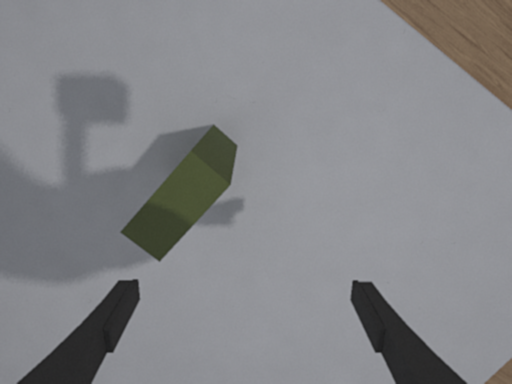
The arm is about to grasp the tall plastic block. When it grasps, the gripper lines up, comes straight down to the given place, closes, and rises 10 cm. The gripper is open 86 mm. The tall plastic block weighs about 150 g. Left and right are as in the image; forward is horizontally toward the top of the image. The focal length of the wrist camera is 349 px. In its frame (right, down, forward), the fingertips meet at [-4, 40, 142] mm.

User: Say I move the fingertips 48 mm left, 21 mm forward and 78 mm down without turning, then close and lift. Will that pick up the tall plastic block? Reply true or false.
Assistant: true
